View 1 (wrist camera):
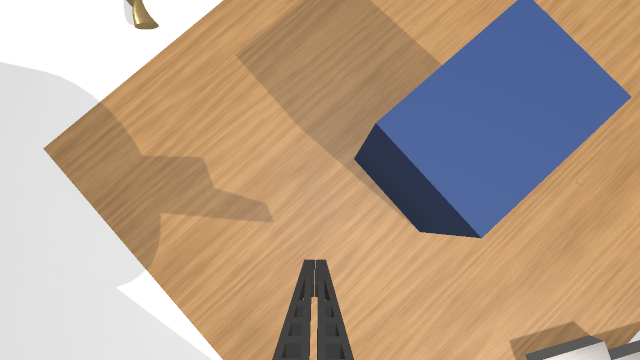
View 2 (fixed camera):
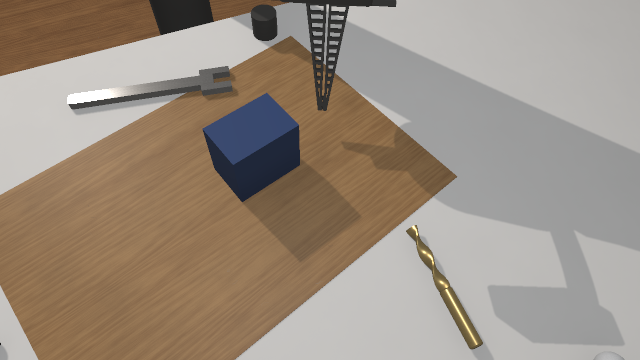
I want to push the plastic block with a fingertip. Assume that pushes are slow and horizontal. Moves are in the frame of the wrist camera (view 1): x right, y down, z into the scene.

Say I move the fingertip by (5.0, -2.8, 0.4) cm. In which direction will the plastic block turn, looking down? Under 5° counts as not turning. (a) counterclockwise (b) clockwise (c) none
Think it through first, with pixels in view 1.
The push goes from (315, 266) to (431, 199).
In view 1, it goes mostly right.
The center of mass is at (462, 134).
The push's line passes below the center of mass.
Pushing right, below the center of mass, turns it counterclockwise.
Answer: a

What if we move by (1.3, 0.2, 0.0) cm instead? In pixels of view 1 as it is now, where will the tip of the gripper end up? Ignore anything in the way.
(346, 270)
